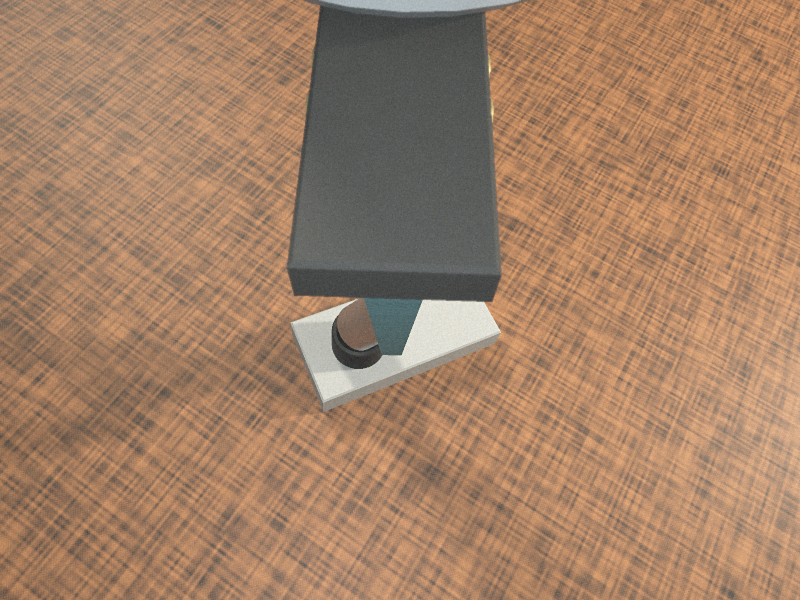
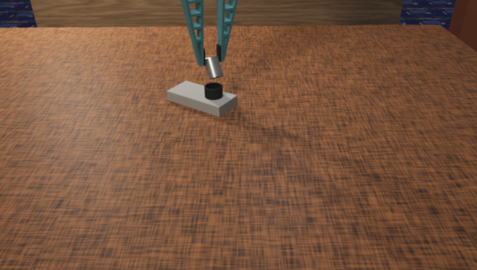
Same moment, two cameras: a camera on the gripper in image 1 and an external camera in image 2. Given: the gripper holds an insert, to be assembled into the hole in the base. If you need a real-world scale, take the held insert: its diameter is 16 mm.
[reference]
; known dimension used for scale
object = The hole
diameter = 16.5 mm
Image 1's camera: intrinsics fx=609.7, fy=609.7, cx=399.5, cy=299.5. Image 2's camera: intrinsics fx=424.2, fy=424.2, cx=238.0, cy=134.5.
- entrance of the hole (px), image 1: [359, 330]
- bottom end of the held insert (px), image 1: [357, 327]
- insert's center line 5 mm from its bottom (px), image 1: [365, 322]
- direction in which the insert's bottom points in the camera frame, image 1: [-0.61, 0.34, 0.71]
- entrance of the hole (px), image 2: [213, 85]
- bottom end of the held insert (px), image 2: [216, 77]
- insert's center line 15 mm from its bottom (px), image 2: [212, 63]
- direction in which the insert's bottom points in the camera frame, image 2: [0.27, 0.96, 0.04]
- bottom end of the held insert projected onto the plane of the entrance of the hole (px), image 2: [216, 85]
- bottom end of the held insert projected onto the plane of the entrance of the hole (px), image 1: [356, 338]

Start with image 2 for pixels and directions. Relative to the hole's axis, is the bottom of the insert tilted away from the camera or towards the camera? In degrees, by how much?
30 degrees towards

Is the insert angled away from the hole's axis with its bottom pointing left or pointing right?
right

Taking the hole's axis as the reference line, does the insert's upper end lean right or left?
left

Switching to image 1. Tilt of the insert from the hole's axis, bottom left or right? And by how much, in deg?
32 degrees left
